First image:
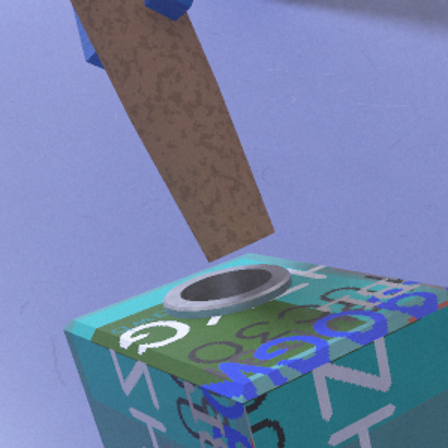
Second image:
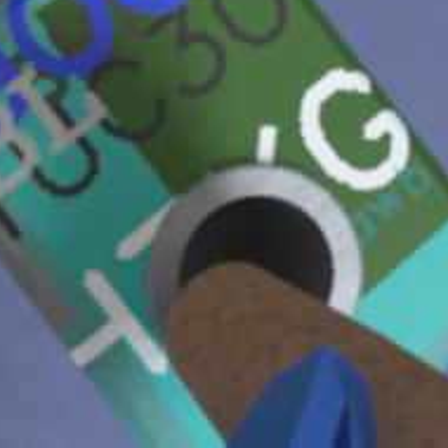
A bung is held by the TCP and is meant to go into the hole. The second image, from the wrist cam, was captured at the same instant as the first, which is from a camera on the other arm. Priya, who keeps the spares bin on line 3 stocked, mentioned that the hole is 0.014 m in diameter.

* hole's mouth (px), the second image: [257, 275]
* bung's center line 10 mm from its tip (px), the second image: [270, 366]

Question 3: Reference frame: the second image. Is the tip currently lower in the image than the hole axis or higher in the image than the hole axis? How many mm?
4 mm lower

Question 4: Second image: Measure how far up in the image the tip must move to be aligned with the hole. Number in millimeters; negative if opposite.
4
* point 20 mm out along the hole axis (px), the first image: [191, 147]
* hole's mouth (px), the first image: [226, 284]
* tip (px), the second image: [227, 327]
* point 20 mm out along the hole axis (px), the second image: [292, 300]
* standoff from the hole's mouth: 4 mm

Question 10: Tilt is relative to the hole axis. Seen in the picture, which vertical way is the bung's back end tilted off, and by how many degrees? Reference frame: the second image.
Down, 10.2°

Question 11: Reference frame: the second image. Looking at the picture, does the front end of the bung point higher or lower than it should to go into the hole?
higher
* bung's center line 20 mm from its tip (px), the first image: [182, 119]

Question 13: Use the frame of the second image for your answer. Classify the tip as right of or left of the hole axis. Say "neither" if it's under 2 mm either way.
left

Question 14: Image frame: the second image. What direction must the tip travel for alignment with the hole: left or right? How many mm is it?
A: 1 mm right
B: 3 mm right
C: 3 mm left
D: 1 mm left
B
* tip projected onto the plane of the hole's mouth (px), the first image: [248, 273]
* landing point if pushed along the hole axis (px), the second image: [221, 321]
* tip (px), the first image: [242, 247]

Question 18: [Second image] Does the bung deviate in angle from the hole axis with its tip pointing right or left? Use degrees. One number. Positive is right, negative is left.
-13.7
